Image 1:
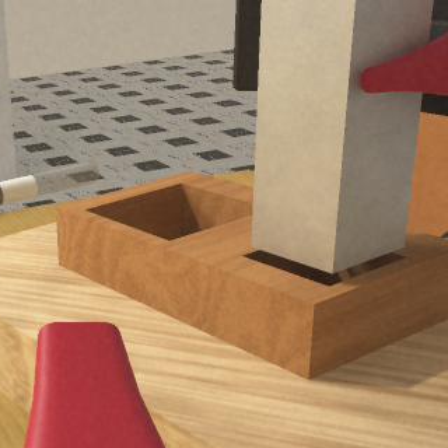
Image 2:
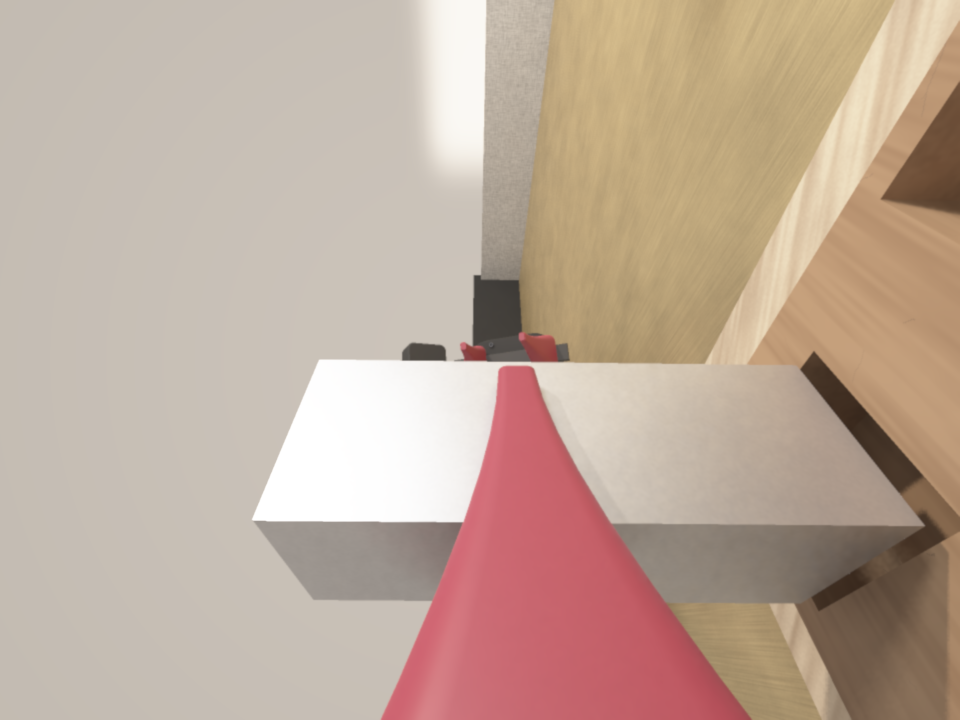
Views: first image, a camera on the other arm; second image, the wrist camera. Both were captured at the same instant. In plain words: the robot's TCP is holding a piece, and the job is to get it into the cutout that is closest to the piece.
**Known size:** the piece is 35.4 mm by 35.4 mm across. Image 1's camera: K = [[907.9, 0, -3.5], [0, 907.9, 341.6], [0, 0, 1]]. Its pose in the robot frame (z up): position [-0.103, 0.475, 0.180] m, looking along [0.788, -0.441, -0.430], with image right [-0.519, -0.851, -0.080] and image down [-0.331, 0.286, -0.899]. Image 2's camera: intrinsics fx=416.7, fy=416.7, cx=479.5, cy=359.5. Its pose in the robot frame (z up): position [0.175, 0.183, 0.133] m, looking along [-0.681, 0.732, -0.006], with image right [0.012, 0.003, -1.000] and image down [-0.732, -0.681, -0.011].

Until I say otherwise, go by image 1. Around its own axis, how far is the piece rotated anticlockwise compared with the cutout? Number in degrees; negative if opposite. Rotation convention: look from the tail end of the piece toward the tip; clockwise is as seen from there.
0

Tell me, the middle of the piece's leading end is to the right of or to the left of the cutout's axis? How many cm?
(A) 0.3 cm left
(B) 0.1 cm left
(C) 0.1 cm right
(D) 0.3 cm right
C

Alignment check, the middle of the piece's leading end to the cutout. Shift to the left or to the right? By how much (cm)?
0.1 cm left

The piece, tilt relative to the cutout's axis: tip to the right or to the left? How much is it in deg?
0°
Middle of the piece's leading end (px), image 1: x=326, y=246
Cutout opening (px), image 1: x=322, y=256
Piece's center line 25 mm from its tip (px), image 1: x=331, y=176
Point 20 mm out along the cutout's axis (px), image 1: x=327, y=201
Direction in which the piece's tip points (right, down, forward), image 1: [0.08, 0.90, 0.43]
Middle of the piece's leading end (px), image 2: x=798, y=483
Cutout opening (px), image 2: x=816, y=479
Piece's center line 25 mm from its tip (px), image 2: x=680, y=482
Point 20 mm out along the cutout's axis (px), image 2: x=722, y=478
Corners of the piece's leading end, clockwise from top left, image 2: x=796, y=365, x=925, y=526, x=800, y=603, x=727, y=459
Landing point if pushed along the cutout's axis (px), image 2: x=815, y=483
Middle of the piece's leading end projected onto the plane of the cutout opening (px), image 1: x=325, y=256
